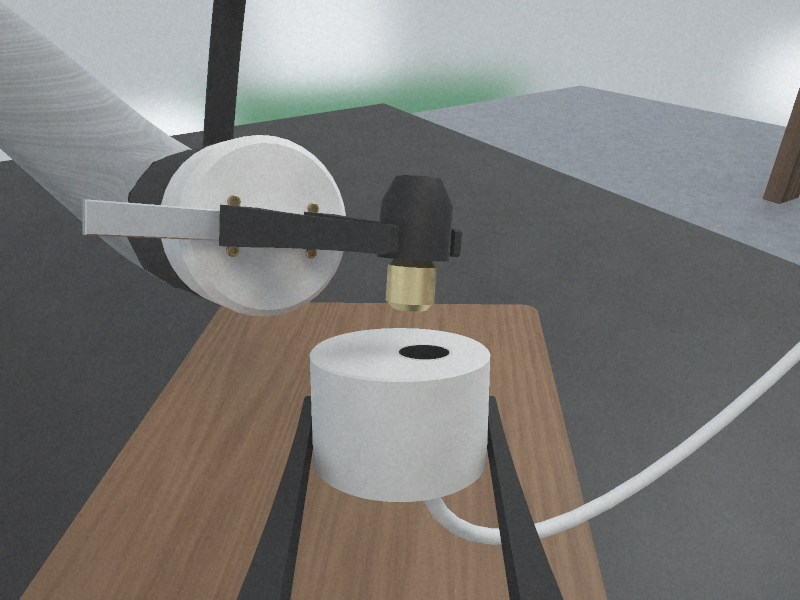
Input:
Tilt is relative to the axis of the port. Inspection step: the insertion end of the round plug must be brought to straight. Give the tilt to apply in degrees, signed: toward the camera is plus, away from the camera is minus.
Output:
-4°
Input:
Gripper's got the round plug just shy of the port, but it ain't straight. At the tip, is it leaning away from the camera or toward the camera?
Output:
Toward
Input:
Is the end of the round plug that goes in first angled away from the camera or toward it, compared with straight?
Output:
toward
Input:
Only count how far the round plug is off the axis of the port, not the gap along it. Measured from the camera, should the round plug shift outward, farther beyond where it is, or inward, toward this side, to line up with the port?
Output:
Inward
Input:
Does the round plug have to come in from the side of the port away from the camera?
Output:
Yes
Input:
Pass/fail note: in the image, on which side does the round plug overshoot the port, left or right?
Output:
Left
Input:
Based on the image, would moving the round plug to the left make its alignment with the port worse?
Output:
Yes
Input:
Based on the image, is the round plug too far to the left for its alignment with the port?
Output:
Yes
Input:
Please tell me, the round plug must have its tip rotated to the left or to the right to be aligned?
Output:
To the right.
